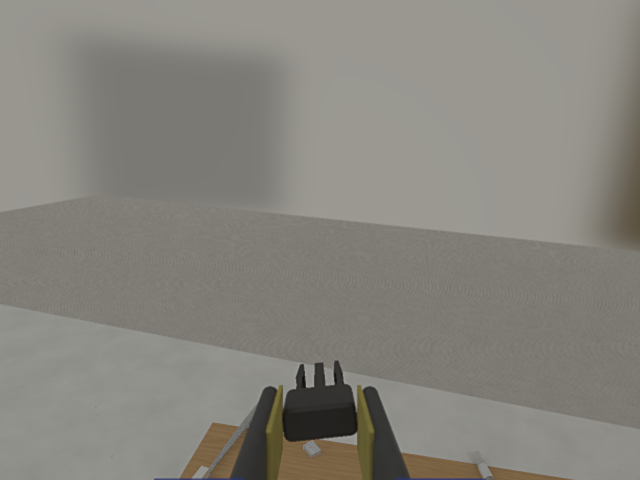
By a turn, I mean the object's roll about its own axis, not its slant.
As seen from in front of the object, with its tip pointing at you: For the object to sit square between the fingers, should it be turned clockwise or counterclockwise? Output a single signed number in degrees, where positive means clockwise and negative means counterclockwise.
-6
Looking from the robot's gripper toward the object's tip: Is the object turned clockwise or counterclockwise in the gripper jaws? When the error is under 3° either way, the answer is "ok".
counterclockwise
